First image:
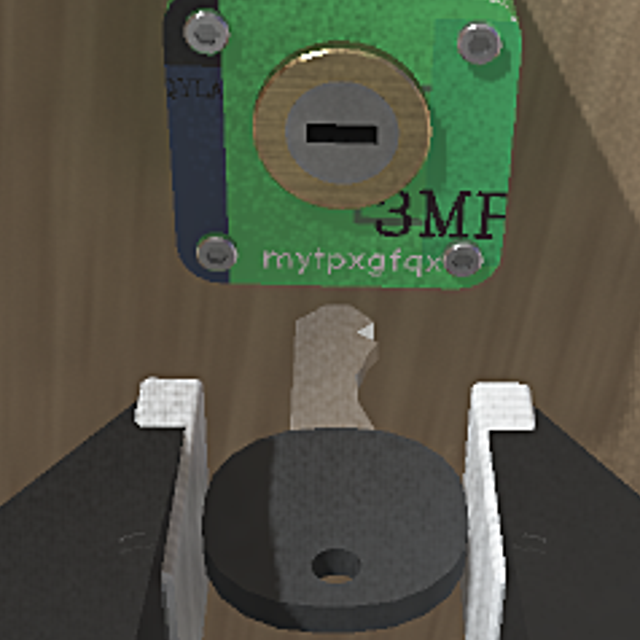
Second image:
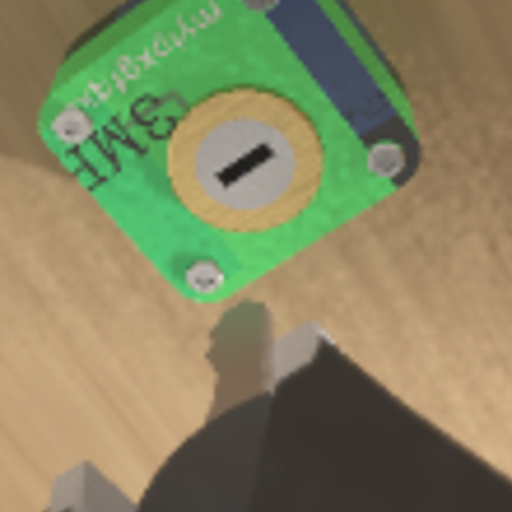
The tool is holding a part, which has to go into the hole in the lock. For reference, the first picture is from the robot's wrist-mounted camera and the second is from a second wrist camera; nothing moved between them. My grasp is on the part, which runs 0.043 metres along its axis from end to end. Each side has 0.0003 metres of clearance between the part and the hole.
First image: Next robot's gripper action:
It's lined up and straight, so slide it straight in.
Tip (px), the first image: [338, 313]
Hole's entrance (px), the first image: [342, 133]
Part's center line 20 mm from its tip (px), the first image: [337, 434]
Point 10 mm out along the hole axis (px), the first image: [341, 170]
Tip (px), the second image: [238, 312]
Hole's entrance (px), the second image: [245, 164]
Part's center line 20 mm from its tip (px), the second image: [233, 416]
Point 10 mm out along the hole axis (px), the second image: [243, 195]
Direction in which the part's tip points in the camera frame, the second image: [-0.07, -0.57, 0.82]
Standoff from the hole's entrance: 41.0 mm
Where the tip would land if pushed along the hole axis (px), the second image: [244, 163]
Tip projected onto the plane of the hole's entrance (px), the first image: [341, 135]
